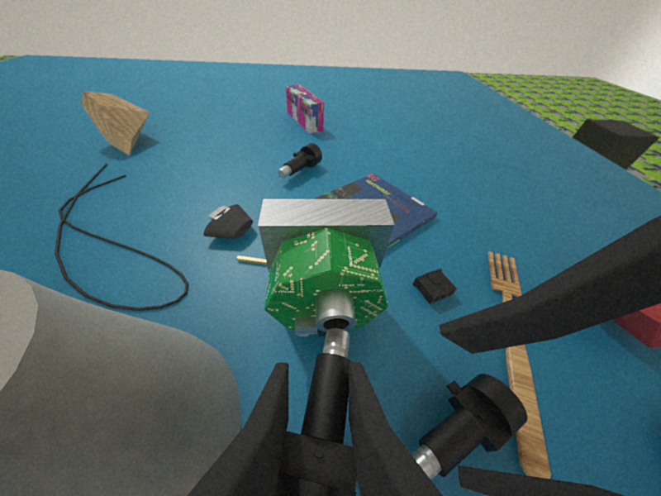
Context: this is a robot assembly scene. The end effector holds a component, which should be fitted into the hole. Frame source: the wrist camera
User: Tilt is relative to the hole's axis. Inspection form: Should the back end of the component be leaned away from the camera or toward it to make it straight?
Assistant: The back end should be leaned 2° away from the camera.
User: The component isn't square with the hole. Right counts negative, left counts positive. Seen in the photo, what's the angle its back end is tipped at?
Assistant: 13°
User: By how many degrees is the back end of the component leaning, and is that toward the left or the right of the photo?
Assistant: 13°, toward the left.
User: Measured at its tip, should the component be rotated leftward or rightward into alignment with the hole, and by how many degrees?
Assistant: Leftward, 13°
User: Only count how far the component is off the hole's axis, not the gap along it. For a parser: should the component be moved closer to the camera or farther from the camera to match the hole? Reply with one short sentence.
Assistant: It should be moved closer to the camera.
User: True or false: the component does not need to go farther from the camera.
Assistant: True
